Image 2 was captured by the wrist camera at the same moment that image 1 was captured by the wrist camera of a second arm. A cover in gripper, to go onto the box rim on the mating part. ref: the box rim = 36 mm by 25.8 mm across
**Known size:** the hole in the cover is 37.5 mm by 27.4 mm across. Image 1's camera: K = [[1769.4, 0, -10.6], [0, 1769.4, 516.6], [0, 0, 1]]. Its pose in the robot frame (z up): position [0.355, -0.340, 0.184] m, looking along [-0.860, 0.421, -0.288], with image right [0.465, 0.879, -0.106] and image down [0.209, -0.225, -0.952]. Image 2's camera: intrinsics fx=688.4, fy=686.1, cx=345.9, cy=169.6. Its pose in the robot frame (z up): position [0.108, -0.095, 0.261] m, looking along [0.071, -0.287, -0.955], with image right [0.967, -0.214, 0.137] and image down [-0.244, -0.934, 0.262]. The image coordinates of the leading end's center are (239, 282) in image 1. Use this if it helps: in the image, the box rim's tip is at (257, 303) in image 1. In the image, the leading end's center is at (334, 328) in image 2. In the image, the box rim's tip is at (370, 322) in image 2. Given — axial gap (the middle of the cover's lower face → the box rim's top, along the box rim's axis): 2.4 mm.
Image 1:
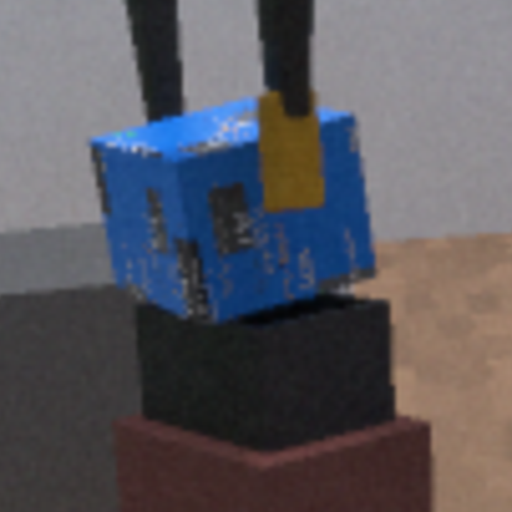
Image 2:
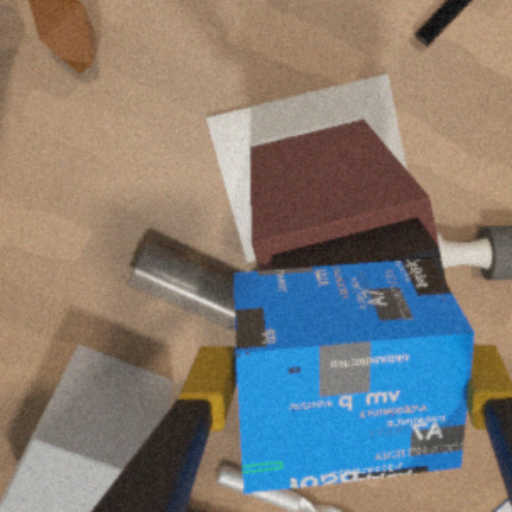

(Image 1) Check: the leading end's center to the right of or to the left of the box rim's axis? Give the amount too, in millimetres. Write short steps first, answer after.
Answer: Leading end at (239, 282), box rim at (257, 303)
Gap along the axis ≈ 2.4 mm
Pushed straight on, it lands at (240, 296)
Its miss has a component of 16.5 px left
Scale that way ≈ 6.03 px/mm
Offset = 16.5 / 6.03 = 2.7 mm
Final answer: left, 2.7 mm

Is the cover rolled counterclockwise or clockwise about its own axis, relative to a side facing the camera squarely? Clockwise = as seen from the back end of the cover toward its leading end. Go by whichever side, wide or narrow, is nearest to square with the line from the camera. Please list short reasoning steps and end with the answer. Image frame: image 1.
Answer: Across its leading end, its midline runs from (156, 305) to (321, 259)
Square to the camera, that would run from (150, 298) to (330, 265)
So it's rolled about 22° counterclockwise
Final answer: counterclockwise

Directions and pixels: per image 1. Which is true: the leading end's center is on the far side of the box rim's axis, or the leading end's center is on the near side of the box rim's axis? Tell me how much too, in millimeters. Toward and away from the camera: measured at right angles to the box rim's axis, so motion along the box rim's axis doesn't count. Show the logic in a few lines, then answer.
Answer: Image 1: leading end at (239, 282), box rim at (257, 303)
Image 2: leading end at (334, 328), box rim at (370, 322)
Let g be the gap along the axis, d the offset away from image 1's camera, and s the offset to the right in image 1
s ≈ -2.7 mm
In image 1 it looks 3.8 mm out along the axis: 0.98 g + 0.19 d = 3.8
In image 2 it looks -7.5 mm across the axis (right is positive): -0.75 d + 0.66 s = -7.5
Solving: g = 2.4 mm, d = 7.6 mm
Final answer: far side, 7.6 mm

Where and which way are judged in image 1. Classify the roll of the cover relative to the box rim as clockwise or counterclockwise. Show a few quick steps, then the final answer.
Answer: Across its leading end, its midline runs from (156, 305) to (321, 259)
Matched to the box rim, that would run from (165, 308) to (311, 257)
So it's rolled about 12° clockwise
Final answer: clockwise

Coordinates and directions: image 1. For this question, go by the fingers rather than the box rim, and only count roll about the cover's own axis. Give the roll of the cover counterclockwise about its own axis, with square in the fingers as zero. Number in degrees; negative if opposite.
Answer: -1

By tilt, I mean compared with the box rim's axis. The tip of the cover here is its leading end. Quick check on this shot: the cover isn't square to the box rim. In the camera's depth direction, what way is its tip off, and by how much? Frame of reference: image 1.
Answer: Away from the camera, 4°

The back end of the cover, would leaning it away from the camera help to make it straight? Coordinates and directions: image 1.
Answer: Yes

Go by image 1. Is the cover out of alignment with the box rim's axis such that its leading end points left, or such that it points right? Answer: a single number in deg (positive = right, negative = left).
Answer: 5

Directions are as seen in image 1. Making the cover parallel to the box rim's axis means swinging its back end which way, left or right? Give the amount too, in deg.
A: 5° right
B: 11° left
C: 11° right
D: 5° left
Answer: A
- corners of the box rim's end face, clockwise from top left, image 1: (133, 305), (256, 279), (390, 300), (259, 330)
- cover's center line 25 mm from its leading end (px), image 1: (216, 136)
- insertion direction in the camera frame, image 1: [0.11, 0.95, 0.29]
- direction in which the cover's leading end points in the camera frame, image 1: [0.21, 0.92, 0.34]
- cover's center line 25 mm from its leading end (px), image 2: (355, 409)
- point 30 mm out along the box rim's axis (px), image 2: (399, 403)
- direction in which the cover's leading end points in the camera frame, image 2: [-0.16, -0.37, 0.92]
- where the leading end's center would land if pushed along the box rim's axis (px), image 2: (333, 322)

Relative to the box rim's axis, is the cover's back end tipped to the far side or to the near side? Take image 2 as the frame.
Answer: far side

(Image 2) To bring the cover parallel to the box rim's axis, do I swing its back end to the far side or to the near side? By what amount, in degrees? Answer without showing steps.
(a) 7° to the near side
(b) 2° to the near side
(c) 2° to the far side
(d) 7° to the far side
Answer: a
